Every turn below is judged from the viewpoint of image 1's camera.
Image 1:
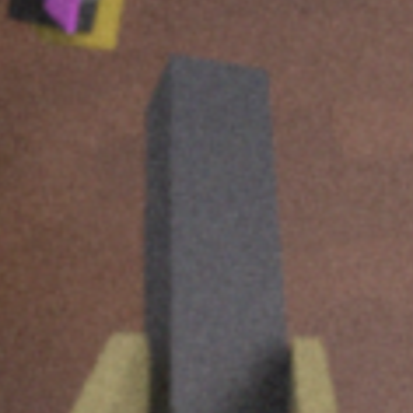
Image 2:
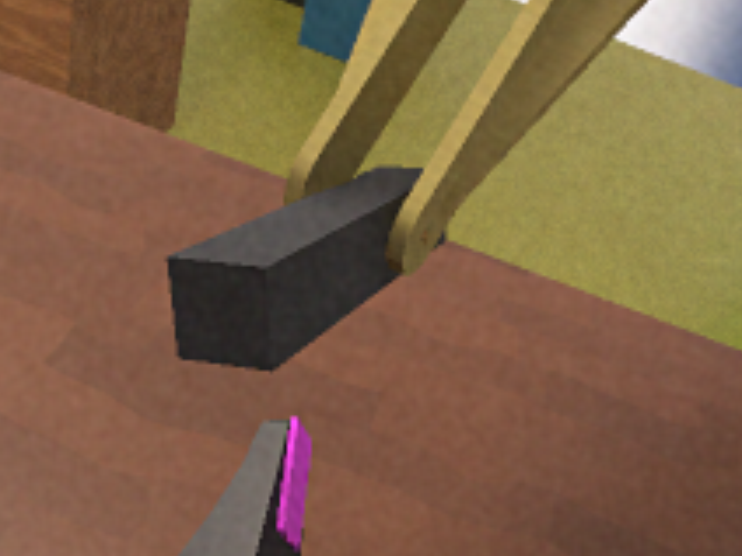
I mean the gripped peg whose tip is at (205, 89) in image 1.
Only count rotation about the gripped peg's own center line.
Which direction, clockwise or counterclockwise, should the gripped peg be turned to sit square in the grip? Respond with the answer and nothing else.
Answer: Counterclockwise
